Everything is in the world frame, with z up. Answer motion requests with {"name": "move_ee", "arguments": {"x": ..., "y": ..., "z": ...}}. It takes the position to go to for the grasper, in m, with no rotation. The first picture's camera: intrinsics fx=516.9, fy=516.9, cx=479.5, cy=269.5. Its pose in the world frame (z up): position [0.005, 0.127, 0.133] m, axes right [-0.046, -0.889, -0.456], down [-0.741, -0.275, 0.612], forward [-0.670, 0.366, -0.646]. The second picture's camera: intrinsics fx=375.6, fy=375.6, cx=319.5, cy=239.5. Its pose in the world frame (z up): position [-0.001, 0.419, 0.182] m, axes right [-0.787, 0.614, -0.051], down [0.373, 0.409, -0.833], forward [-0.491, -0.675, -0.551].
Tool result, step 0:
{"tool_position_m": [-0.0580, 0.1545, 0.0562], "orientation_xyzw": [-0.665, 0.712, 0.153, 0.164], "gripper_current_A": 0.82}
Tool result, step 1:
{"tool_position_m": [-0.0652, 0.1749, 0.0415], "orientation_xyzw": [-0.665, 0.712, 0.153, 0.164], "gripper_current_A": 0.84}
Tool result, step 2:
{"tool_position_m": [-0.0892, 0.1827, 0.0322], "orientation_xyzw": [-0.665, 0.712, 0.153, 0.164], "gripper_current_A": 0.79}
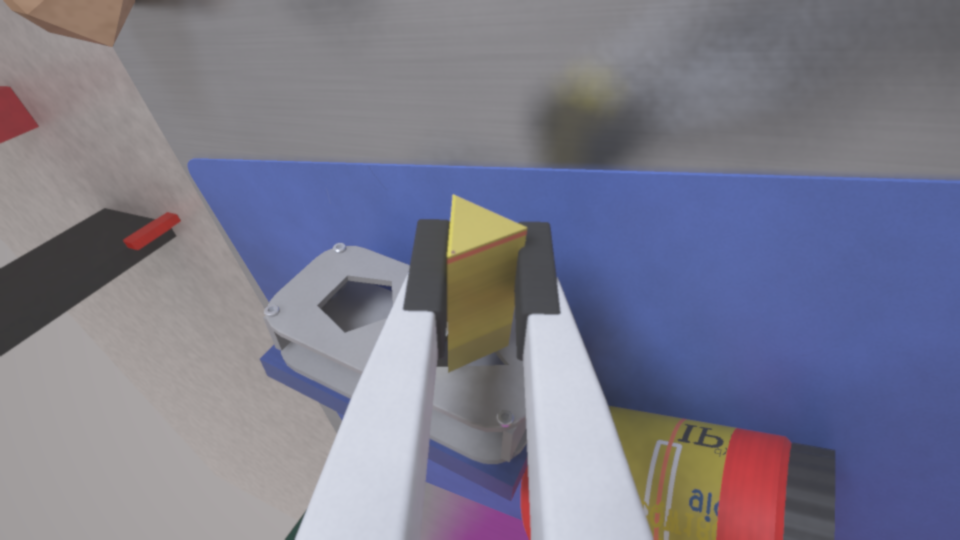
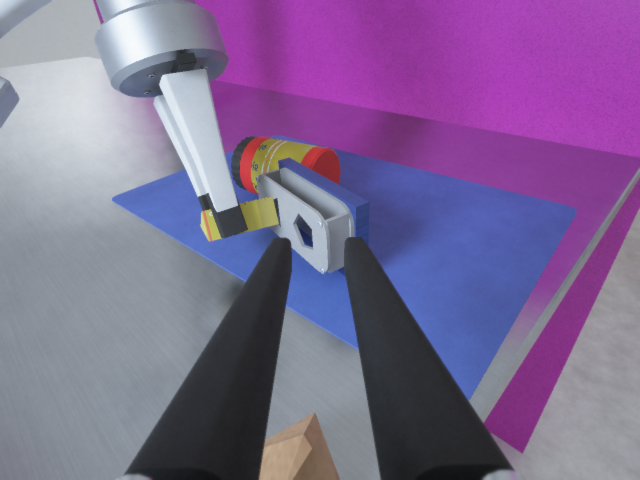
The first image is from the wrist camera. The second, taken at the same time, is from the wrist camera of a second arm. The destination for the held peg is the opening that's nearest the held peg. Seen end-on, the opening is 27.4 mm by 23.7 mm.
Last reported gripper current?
0.79 A
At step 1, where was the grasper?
[-0.0652, 0.1749, 0.0415]
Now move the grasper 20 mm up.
{"name": "move_ee", "arguments": {"x": -0.0892, "y": 0.1827, "z": 0.0522}}
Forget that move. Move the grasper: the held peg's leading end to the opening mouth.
{"name": "move_ee", "arguments": {"x": -0.0902, "y": 0.1838, "z": 0.0329}}
